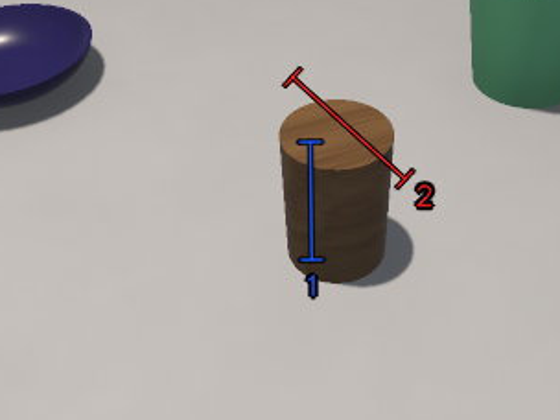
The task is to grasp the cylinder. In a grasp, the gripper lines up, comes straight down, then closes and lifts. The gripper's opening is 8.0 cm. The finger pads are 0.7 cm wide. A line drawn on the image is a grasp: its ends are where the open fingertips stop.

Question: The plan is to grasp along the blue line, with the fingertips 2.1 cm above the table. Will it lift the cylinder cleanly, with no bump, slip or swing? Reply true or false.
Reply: true
